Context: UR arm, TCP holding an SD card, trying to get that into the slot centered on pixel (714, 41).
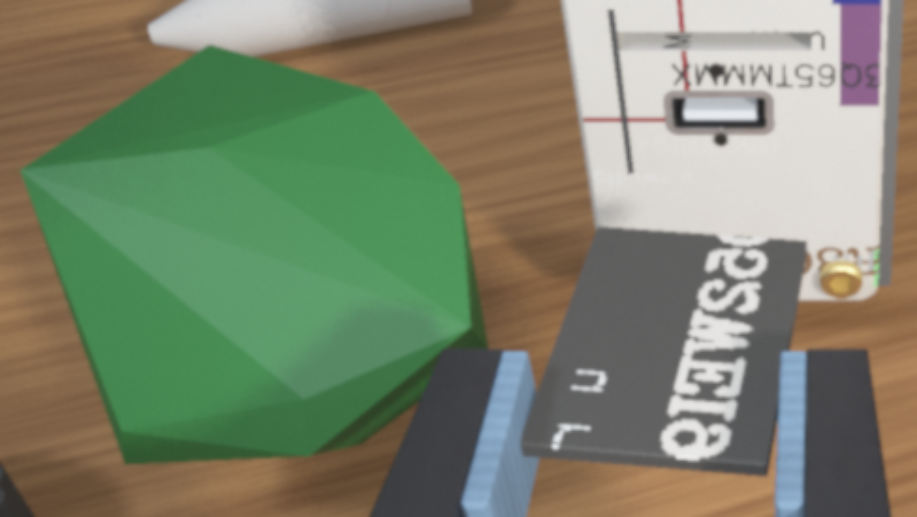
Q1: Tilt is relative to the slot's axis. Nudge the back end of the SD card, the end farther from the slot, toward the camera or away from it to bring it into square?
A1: Toward the camera
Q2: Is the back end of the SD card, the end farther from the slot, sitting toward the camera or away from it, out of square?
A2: Away from it
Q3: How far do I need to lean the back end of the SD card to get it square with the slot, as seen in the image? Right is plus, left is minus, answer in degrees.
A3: 5.6°
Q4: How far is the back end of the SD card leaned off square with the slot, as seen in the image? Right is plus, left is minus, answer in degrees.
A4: -5.6°
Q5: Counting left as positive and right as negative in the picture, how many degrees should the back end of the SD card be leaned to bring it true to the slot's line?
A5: -5.6°
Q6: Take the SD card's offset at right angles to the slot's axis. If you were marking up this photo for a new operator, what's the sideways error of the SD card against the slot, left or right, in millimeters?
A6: Right, 1.5 mm
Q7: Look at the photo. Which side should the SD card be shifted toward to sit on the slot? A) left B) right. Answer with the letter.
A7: A
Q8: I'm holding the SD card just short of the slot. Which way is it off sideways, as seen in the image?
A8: Right.
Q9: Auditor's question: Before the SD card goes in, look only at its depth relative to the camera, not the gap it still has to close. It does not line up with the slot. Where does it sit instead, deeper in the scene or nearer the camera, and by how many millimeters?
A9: Deeper in the scene, 7.8 mm
